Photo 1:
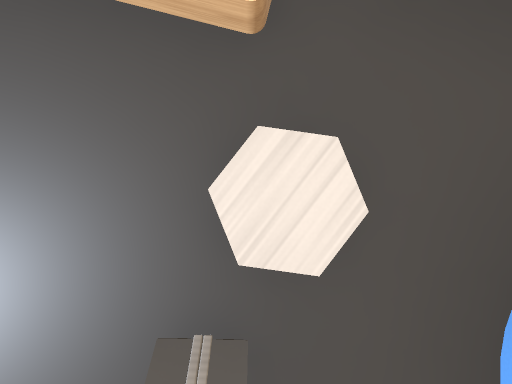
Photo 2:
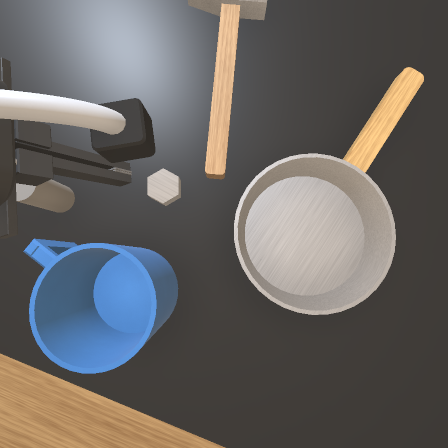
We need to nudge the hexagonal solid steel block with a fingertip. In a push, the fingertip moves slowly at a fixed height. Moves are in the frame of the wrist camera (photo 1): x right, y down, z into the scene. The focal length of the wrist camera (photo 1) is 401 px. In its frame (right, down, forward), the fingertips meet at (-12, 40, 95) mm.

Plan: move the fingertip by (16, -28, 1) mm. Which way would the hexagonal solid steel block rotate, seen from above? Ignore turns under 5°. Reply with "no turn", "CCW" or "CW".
no turn
